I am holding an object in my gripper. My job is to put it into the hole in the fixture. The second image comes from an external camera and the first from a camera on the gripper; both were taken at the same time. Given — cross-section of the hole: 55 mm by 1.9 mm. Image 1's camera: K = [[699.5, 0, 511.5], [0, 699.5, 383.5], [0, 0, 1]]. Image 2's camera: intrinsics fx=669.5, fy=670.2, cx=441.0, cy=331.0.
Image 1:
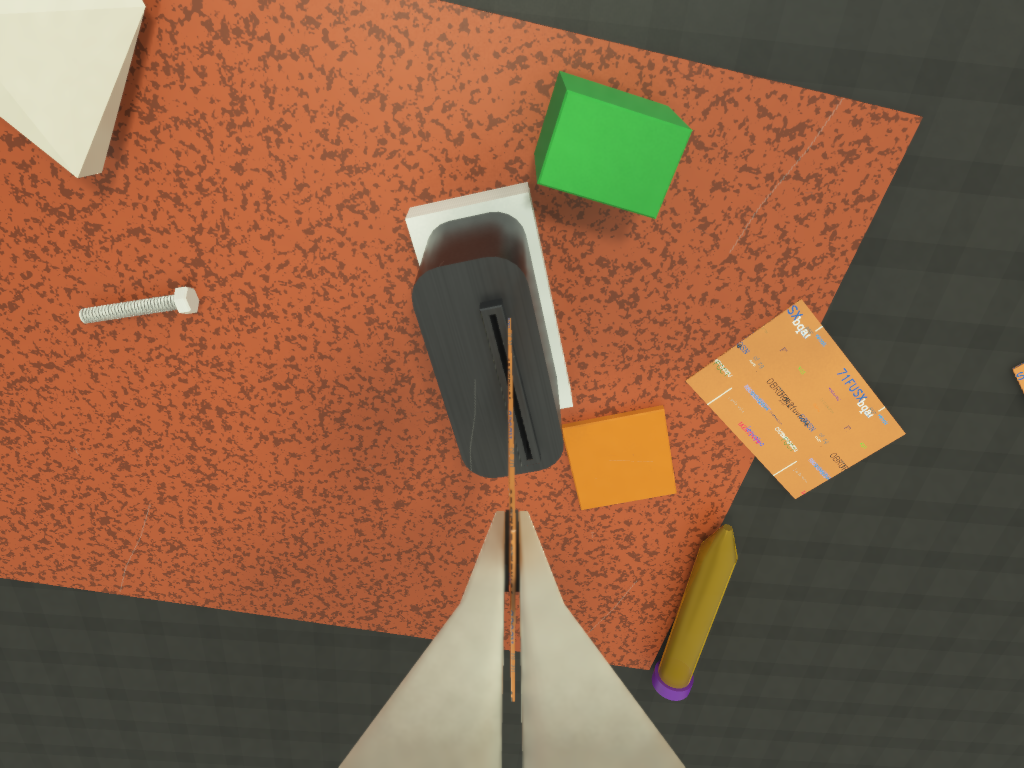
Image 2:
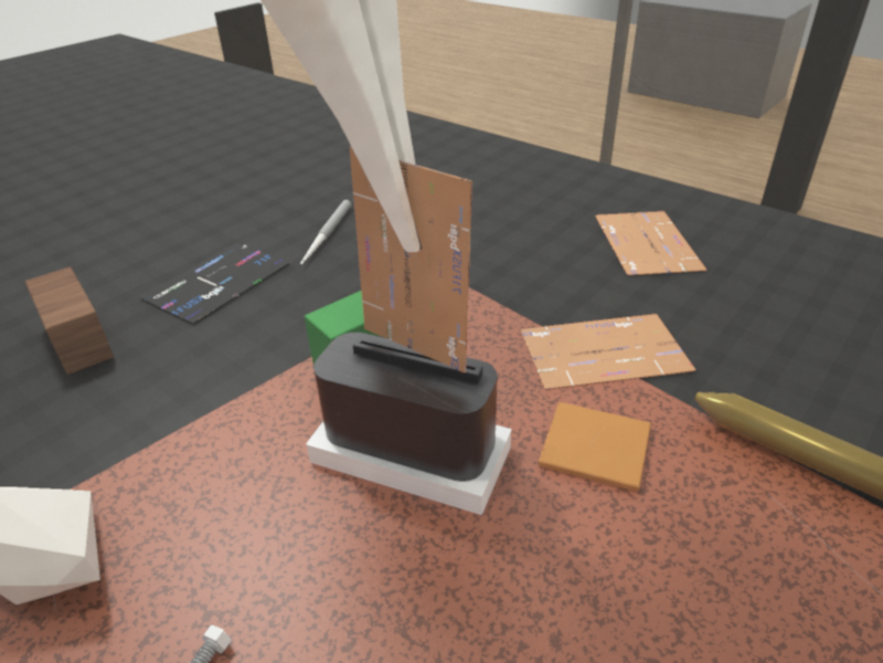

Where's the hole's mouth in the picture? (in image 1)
[512, 392]
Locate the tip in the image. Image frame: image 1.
[509, 395]
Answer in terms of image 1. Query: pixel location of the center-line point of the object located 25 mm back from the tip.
[510, 444]
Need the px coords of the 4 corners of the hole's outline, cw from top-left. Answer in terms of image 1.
[489, 317], [495, 315], [532, 458], [526, 459]
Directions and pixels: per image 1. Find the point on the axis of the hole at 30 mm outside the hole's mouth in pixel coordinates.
[511, 449]
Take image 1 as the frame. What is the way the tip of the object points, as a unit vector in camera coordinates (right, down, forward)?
[-0.01, -0.54, 0.84]
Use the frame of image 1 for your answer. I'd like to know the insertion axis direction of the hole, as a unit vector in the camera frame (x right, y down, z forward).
[0.00, -0.52, 0.85]
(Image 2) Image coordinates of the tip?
[413, 349]
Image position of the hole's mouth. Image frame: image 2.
[416, 355]
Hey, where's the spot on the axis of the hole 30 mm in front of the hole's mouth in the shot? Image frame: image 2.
[412, 298]
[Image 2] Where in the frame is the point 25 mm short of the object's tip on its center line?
[411, 302]
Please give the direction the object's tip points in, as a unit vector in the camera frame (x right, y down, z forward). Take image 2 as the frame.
[0.00, 0.80, 0.60]
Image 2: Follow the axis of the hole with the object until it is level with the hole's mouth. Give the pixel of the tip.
[413, 355]
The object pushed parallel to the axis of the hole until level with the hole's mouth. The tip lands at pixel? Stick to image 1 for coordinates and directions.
[509, 389]
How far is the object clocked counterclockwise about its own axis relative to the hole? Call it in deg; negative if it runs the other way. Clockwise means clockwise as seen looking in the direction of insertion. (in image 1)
-12
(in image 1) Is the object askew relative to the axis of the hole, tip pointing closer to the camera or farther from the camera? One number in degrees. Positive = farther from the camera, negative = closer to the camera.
-1
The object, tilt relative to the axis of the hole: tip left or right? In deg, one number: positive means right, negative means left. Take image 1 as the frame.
-1
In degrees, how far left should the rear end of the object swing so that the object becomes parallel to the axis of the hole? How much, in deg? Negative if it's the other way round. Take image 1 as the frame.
1
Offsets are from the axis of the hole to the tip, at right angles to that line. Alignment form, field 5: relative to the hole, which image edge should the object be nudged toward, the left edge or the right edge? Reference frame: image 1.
Right edge
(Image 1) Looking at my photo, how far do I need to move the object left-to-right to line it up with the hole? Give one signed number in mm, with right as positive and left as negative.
+1 mm
